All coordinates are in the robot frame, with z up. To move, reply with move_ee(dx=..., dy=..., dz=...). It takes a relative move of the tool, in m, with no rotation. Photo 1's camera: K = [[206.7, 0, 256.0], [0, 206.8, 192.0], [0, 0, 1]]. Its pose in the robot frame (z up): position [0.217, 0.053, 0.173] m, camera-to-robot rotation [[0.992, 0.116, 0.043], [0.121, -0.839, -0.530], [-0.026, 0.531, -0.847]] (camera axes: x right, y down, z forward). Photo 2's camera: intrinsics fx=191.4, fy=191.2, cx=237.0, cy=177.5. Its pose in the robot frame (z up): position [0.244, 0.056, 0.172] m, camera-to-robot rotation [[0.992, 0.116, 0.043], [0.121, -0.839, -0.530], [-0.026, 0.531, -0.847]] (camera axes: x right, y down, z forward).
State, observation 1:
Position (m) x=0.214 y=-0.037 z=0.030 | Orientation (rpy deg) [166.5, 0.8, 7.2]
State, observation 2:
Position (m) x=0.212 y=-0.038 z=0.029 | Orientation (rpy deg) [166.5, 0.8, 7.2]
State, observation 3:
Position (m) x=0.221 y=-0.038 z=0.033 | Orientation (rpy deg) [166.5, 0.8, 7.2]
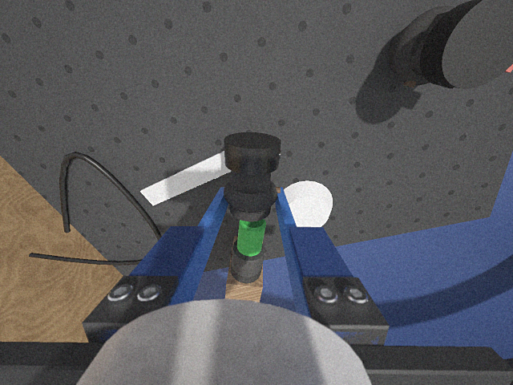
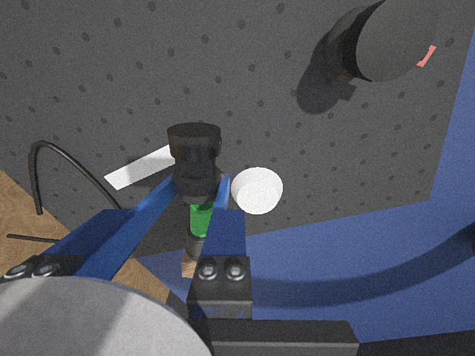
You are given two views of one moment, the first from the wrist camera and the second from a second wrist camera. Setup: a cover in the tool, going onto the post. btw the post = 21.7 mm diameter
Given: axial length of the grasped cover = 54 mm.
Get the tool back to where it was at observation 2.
move_ee(dx=-0.009, dy=0.000, dz=-0.004)

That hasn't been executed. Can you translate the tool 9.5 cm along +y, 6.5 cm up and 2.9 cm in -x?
move_ee(dx=-0.029, dy=0.095, dz=0.065)
